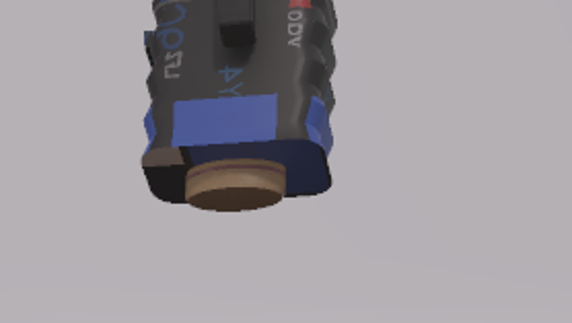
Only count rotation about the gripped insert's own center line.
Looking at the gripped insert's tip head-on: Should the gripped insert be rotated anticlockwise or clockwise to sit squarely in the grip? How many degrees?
Clockwise, 3.7 deg

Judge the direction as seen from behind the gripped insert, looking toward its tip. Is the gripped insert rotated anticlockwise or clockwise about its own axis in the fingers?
Clockwise

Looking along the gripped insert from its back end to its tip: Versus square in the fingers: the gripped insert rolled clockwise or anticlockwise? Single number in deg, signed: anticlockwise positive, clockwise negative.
-3.7

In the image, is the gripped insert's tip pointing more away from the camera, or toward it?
Toward
